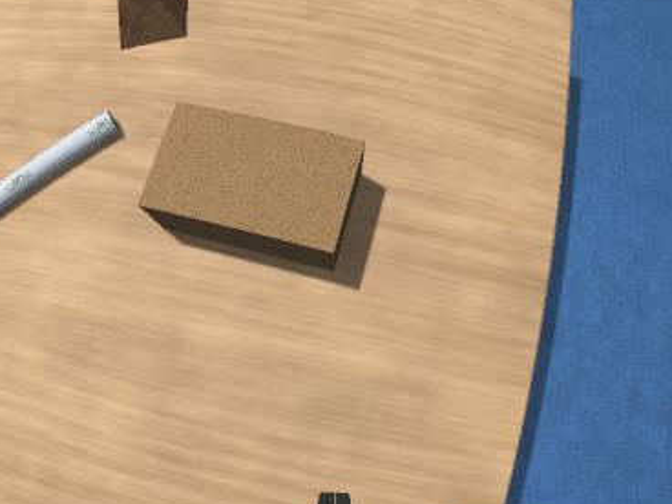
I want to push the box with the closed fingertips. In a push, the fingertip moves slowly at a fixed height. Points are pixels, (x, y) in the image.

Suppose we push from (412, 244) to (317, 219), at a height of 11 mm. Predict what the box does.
It slides along with almost no turn.
